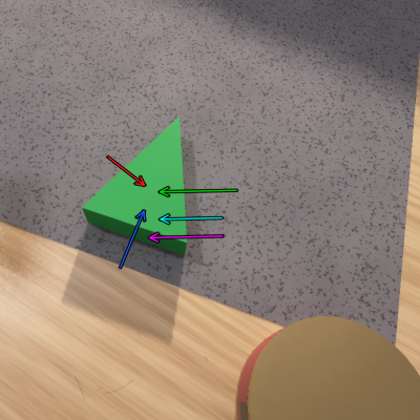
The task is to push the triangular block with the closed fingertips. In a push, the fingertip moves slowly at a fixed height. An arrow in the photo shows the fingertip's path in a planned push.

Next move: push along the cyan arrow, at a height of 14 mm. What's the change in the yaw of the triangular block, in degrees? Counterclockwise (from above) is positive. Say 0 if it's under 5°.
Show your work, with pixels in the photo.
The push goes from (222, 217) to (160, 219).
In the photo, it goes mostly left.
The center of mass is at (150, 193).
The push's line passes below the center of mass.
Pushing left, below the center of mass, turns it clockwise.
Answer: -31
